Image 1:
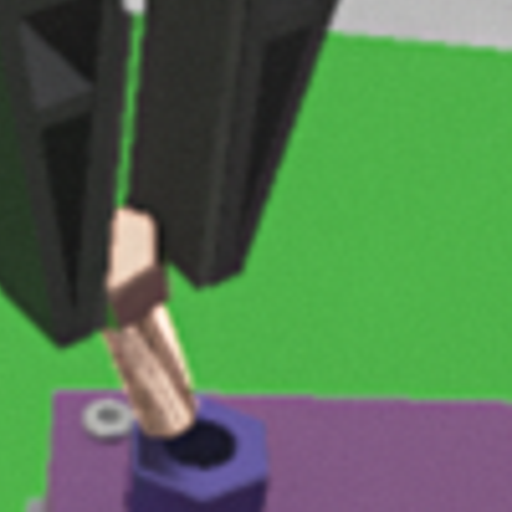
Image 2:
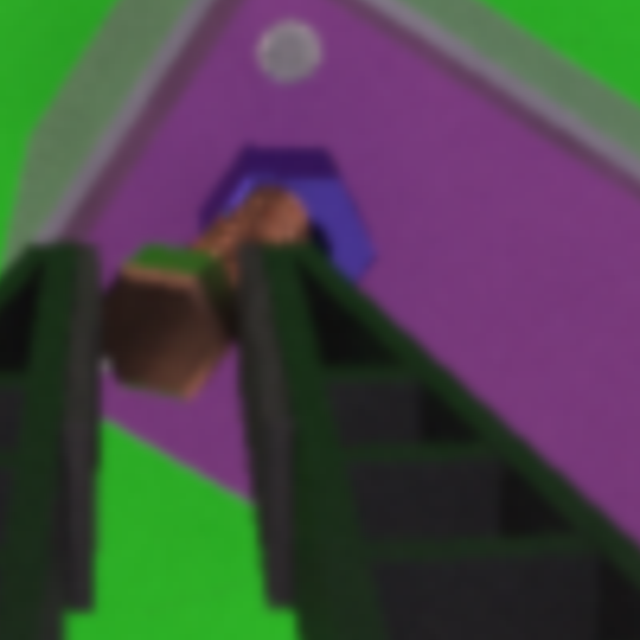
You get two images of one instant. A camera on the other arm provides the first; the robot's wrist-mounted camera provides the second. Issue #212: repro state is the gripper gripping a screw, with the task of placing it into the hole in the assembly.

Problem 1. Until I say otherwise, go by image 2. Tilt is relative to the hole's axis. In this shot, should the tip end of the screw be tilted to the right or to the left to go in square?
It should be tilted to the left.
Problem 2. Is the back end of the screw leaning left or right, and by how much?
Left, 21°
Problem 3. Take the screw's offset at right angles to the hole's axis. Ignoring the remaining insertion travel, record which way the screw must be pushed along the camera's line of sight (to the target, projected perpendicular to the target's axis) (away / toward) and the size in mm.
Away, 3.9 mm
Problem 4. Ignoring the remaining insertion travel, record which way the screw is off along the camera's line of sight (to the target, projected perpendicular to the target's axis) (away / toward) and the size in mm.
Toward, 3.9 mm
